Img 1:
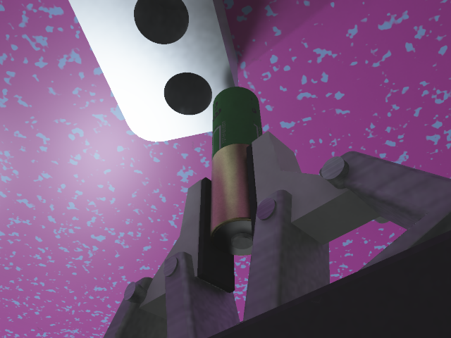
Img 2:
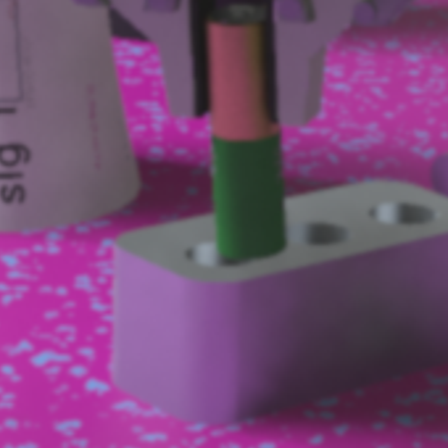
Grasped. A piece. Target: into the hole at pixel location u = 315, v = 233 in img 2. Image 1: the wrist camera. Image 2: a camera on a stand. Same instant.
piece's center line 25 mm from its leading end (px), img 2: (246, 133)
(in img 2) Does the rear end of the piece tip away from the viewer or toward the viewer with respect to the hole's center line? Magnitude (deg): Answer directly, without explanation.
3 deg toward
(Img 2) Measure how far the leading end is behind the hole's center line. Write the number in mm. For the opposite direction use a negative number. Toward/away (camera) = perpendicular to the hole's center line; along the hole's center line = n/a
-30
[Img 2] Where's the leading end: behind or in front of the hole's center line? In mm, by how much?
30 mm in front
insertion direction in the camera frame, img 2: [-0.07, 0.96, 0.27]
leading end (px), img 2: (251, 248)
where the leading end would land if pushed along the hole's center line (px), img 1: (235, 95)
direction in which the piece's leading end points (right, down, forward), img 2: [0.00, 0.95, 0.33]
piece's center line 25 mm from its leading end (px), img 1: (238, 161)
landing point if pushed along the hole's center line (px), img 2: (250, 277)
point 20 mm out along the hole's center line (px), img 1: (151, 46)
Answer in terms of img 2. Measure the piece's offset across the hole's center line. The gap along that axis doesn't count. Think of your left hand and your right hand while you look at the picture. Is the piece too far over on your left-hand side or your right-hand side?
It's too far over on the left-hand side.
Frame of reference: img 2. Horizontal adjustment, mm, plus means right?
13 mm
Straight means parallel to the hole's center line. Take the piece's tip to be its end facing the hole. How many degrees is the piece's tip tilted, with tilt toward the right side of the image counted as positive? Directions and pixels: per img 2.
4°
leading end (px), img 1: (236, 105)
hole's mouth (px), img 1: (161, 17)
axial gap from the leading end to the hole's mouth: 6 mm
